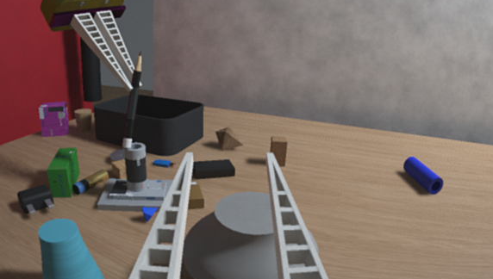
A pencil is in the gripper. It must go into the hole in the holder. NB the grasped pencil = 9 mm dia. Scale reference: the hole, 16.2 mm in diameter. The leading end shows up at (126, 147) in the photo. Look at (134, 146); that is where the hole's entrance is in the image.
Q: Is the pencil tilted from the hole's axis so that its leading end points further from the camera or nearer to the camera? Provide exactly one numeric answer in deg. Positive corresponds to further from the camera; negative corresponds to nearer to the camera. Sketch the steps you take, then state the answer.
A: If it were straight, the pencil would be seen about 69° from end-on
It's seen about 79° from end-on
Its top leans 79 - 69 = 10° further from the camera, so its leading end points nearer to the camera
Final answer: -10

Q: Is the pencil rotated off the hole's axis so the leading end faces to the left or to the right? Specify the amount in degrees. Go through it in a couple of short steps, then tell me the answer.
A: Leading end at (126, 147)
50 mm back along its center line: (132, 100)
If it were straight, that would be at (123, 101)
The difference has a component of 8.9 px to the right
At about 0.95 px/mm, that's 8.9 / 0.95 = 9.4 mm
Its top leans asin(9.4 / 50) = 11° that way, so its leading end points to the left
Final answer: 11° left

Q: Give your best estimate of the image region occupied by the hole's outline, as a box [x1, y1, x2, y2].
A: [126, 143, 141, 149]

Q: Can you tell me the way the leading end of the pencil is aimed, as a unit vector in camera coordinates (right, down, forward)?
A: [-0.16, 0.99, 0.04]

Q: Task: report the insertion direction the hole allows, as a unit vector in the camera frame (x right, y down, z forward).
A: [-0.03, 0.97, 0.26]

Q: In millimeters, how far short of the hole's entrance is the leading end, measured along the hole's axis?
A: 1.0 mm

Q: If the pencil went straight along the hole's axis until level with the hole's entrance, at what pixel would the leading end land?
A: (126, 148)
